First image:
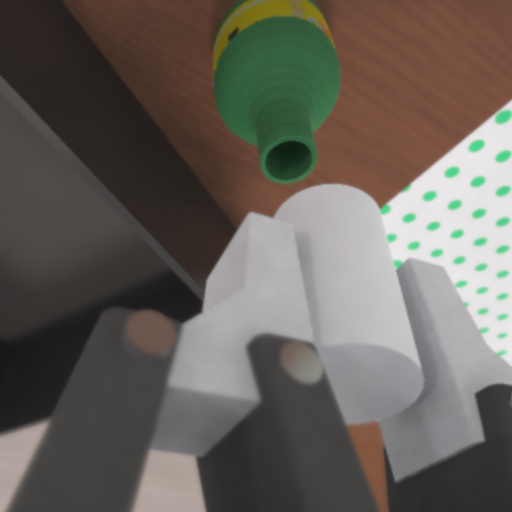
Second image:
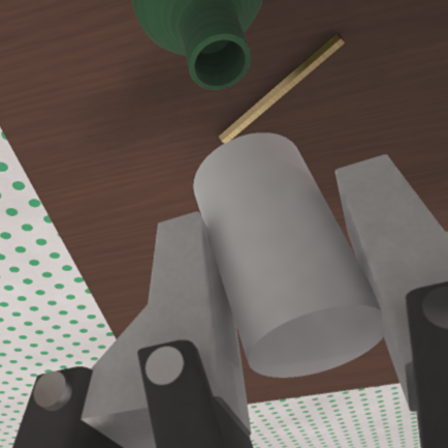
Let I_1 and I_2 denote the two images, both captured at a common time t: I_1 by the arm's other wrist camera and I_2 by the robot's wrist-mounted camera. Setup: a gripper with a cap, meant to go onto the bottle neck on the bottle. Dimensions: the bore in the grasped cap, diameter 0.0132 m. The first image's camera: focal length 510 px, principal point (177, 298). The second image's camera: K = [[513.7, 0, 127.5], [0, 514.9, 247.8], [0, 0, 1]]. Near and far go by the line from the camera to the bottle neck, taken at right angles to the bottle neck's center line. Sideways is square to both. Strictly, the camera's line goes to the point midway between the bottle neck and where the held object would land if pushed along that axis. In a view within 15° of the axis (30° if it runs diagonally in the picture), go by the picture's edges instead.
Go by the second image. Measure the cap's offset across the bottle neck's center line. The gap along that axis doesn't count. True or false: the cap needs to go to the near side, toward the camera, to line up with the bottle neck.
True
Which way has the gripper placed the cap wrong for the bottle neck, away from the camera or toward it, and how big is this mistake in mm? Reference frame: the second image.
Away from the camera, 5 mm.
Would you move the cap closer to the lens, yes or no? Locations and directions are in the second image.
Yes
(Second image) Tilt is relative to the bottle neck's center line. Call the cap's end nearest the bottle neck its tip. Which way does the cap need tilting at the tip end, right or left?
Right
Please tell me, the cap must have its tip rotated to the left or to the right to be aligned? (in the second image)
To the right.
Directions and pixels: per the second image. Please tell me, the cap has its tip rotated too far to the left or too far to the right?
Too far to the left.
